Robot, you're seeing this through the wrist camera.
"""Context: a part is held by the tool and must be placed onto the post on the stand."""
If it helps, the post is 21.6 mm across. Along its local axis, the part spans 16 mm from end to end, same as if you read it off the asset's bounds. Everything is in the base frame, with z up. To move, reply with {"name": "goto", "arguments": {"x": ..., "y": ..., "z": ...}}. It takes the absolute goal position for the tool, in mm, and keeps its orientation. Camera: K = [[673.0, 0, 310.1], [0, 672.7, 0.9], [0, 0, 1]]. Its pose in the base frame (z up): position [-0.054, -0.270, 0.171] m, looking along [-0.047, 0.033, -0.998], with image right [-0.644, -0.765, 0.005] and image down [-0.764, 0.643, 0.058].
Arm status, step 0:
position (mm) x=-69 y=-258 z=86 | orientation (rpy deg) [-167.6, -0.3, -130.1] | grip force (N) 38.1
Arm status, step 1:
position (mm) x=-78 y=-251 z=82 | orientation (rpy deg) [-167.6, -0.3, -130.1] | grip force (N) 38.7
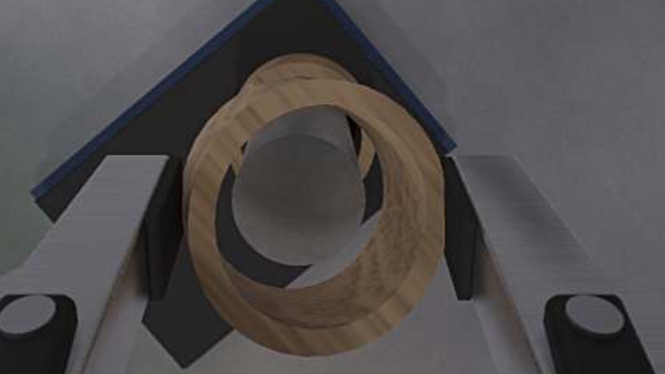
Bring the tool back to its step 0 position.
{"name": "goto", "arguments": {"x": -69, "y": -258, "z": 86}}
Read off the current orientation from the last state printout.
[-167.6, -0.3, -130.1]
